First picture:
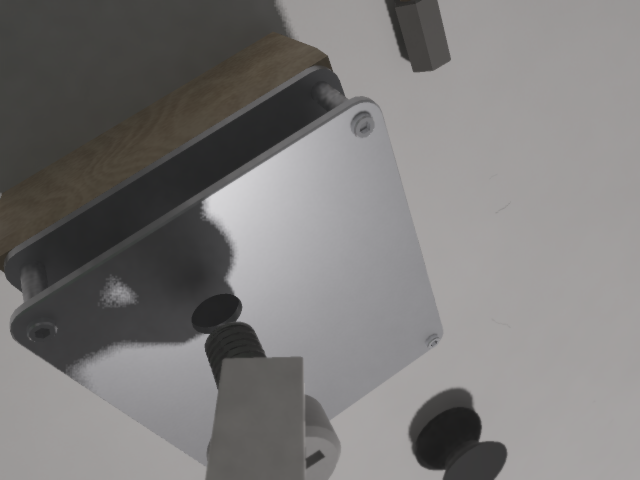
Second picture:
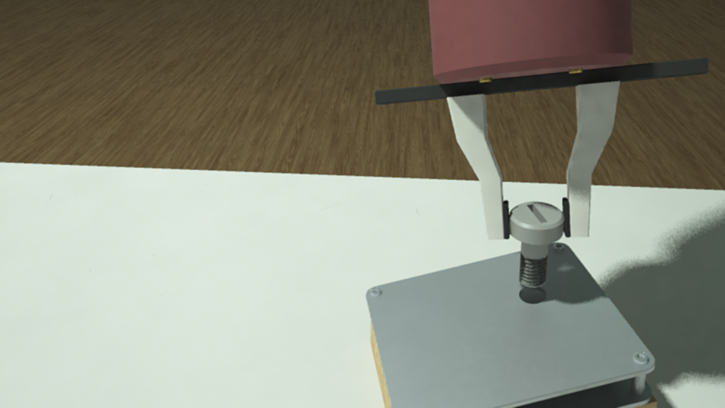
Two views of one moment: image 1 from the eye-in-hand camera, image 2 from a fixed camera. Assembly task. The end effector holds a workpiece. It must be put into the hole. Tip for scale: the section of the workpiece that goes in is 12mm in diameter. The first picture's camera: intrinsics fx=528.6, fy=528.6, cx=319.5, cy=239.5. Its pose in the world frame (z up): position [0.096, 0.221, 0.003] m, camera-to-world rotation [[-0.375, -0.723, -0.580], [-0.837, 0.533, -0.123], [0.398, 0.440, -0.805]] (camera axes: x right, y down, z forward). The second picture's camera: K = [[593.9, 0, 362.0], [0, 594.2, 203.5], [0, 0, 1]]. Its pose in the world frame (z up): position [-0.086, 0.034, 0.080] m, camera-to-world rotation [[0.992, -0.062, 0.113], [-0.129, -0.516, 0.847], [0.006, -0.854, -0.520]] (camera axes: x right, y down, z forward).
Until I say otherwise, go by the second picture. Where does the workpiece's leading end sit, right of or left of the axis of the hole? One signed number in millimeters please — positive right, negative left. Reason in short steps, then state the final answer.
Tip at (532, 280), hole at (532, 294)
Gap along the axis ≈ 8.9 mm
Pushed straight in, it lands at (532, 294)
Its miss has a component of 0.0 px left
Scale that way ≈ 2.24 px/mm
Offset = 0.0 / 2.24 = 0.0 mm
So: 0.0

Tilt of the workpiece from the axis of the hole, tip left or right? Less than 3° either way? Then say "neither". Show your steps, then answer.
Tip at (532, 280)
30 mm back along its center line: (536, 224)
If it were straight, that would be at (530, 227)
The difference has a component of 6.1 px right
At about 2.42 px/mm, that's 6.1 / 2.42 = 2.5 mm
Its tail end leans asin(2.5 / 30) = 5° that way, so its tip points left
So: Left

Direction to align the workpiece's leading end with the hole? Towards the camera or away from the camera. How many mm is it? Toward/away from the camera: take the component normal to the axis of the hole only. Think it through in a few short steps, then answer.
The second picture: tip at (532, 280), hole at (532, 294)
The first picture: tip at (230, 340), hole at (217, 314)
Let g be the gap along the axis, d the offset away from the second picture's camera, and s the offset to the right in the second picture
s ≈ 0.0 mm
In the second picture it looks 6.6 mm out along the axis: 0.73 g + 0.68 d = 6.6
In the first picture it looks -0.1 mm across the axis (right is positive): -0.98 d + 0.19 s = -0.1
Solving: g = 8.9 mm, d = 0.1 mm
So: 0.1 mm towards

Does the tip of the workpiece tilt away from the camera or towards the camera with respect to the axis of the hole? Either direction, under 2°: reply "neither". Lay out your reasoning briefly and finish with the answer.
If it were straight, the workpiece would be seen about 49° from end-on
It's seen about 53° from end-on
Its tail end leans 53 - 49 = 4° away from the camera, so its tip points towards the camera
So: Towards
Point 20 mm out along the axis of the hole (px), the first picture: (249, 377)
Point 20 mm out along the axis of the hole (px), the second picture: (531, 261)
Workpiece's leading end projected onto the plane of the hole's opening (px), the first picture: (217, 314)

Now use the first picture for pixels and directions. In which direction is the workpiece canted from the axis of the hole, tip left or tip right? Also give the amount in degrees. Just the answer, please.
4° right

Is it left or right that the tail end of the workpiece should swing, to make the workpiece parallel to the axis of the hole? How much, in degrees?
4° right
